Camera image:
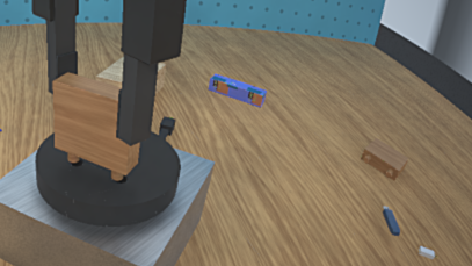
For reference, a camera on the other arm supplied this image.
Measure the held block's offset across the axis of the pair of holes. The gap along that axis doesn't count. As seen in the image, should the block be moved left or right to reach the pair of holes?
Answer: Right
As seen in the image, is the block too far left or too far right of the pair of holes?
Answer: Too far left
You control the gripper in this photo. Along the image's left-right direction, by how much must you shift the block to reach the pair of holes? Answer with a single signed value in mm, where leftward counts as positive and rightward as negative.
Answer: -2.2 mm
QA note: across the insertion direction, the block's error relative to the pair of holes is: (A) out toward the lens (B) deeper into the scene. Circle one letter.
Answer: A
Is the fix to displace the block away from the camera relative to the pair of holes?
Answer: Yes
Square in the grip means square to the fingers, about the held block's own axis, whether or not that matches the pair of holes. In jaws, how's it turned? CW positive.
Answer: -20°
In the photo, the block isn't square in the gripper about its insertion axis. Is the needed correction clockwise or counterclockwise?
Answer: Clockwise
